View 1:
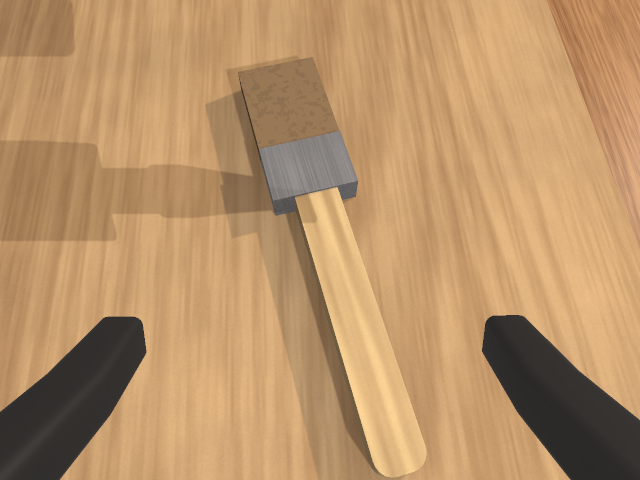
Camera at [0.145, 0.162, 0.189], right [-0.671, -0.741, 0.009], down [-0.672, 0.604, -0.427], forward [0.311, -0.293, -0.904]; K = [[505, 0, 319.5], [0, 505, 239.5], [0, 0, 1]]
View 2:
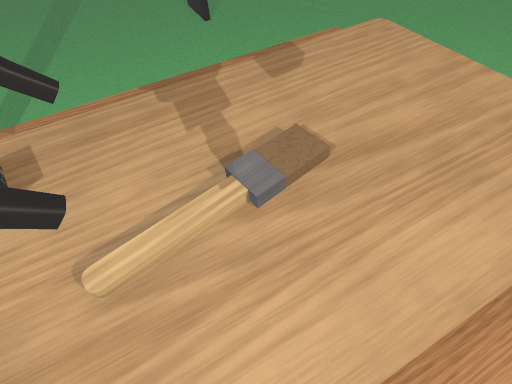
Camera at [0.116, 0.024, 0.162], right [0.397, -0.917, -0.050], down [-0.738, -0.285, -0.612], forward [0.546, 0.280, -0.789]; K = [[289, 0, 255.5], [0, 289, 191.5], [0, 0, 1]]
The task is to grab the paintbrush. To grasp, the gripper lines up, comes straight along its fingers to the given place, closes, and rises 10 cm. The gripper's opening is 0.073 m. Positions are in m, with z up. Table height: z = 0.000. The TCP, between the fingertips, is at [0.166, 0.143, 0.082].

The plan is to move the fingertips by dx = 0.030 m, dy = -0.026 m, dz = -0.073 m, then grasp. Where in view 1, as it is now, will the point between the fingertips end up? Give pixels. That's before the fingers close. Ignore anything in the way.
[312, 281]

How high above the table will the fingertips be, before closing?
0.009 m

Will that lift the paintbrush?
Yes

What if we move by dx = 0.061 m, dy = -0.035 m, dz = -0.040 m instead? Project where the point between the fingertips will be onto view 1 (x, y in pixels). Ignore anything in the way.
[271, 169]
